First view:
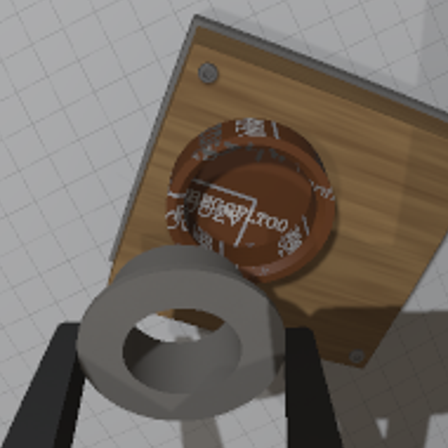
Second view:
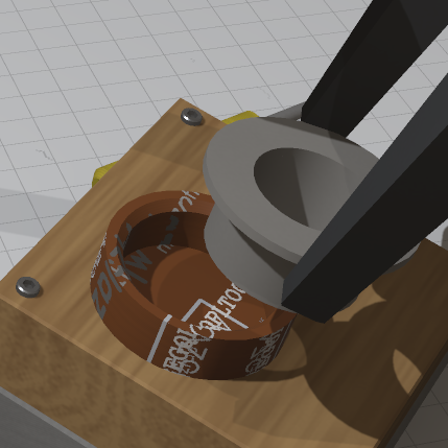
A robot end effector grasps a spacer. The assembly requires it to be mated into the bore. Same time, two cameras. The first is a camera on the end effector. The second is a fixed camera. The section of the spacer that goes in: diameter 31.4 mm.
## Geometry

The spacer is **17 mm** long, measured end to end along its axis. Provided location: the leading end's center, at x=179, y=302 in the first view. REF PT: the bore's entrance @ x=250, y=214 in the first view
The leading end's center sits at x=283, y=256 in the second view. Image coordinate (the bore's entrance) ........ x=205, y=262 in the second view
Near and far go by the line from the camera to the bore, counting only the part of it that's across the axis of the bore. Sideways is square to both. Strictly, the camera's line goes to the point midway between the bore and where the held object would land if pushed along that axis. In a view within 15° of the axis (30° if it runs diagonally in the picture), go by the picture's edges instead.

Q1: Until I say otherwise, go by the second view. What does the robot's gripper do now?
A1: Tilt the spacer's back end 5 degrees toward the viewer, pivoting on its leading end. Move the spacer 13.2 mm to the left and 14.7 mm away from the viewer. Then slide it straight in.
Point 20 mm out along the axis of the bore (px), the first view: x=255, y=258
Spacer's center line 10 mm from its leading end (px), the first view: x=180, y=332
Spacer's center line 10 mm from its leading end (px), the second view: x=302, y=216
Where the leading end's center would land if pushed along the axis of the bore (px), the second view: x=247, y=335
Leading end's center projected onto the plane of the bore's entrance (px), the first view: x=183, y=251
